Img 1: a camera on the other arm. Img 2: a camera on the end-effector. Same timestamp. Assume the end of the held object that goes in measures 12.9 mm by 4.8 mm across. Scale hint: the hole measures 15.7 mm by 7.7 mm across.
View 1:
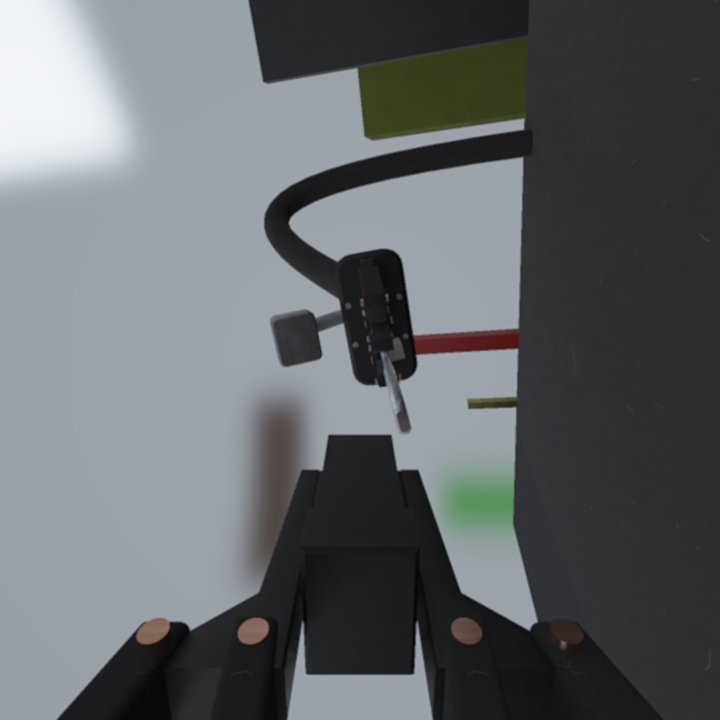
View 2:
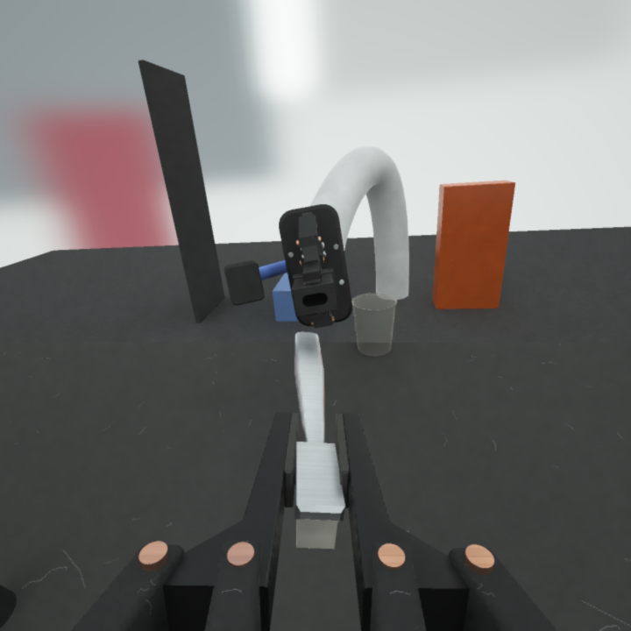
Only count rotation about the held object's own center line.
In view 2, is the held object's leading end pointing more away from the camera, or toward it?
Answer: away
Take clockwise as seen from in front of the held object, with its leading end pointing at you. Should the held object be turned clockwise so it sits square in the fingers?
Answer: yes
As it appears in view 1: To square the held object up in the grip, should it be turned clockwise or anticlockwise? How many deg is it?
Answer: clockwise, 5°
